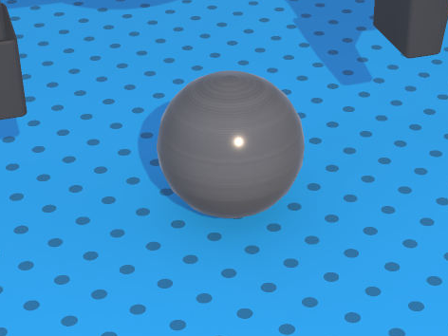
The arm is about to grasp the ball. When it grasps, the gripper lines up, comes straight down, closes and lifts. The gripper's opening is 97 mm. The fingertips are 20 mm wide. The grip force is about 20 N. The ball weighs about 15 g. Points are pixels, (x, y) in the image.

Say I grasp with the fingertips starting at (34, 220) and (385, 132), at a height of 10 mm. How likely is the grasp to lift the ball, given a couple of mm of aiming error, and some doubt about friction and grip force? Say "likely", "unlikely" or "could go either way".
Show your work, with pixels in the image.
Way in: clear.
The fingers overlap it by 27 mm from their tips.
Width at the pads: 36 mm
Once gripped, the pads press on it head-on.
Weight: about 15 g
Center of mass: (230, 144), 1 mm horizontally from the middle of where it's gripped
The pads can hold that.
Answer: likely
